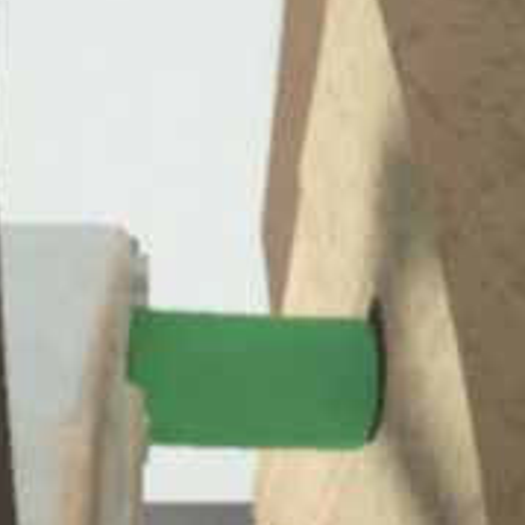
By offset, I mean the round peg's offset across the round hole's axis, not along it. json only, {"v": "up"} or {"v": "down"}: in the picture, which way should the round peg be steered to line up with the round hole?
{"v": "up"}
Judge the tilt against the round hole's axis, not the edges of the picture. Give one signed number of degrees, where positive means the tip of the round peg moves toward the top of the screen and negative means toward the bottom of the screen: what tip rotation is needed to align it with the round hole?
3
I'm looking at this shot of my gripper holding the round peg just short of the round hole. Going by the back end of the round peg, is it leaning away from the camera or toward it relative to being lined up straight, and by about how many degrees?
Toward the camera, 3°
